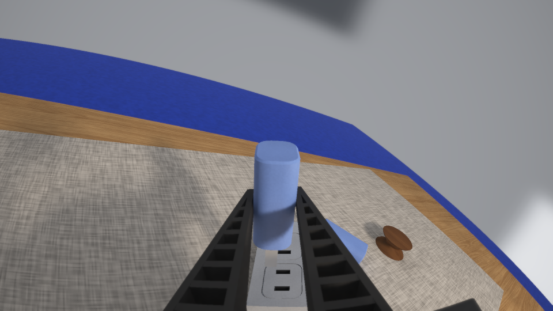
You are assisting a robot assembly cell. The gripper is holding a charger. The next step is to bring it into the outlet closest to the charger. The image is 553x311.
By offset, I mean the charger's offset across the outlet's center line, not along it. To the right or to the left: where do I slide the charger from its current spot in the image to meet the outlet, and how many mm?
To the right, 5.6 mm
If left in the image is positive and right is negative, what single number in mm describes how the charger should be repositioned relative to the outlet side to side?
-5.6 mm
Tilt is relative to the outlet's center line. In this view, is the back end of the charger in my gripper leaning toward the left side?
No
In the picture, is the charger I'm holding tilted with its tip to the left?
Yes
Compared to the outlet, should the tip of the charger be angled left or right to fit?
Right.
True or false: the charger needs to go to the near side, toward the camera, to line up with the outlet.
True
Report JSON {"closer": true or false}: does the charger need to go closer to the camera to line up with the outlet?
{"closer": true}
